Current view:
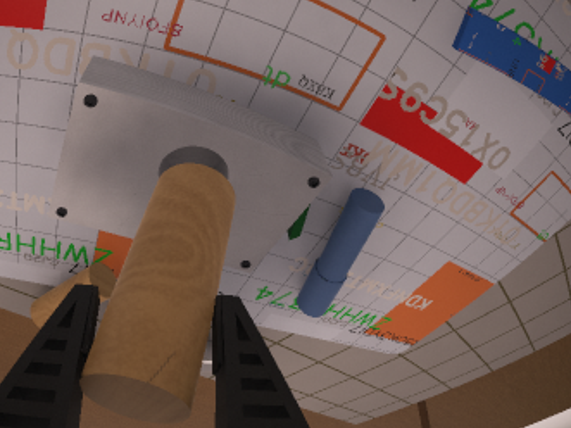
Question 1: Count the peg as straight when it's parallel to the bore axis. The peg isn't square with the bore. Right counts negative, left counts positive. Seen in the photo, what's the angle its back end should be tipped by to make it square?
-11°

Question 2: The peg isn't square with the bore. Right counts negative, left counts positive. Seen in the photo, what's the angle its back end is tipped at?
11°

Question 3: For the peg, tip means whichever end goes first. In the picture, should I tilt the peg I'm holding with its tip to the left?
Yes

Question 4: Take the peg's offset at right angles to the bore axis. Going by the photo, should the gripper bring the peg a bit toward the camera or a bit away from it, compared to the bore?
A bit away from the camera, 21.5 mm.

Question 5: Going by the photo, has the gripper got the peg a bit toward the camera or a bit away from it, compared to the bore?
A bit toward the camera, 21.5 mm.

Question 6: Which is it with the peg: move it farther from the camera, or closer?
Move it farther from the camera, 21.5 mm.
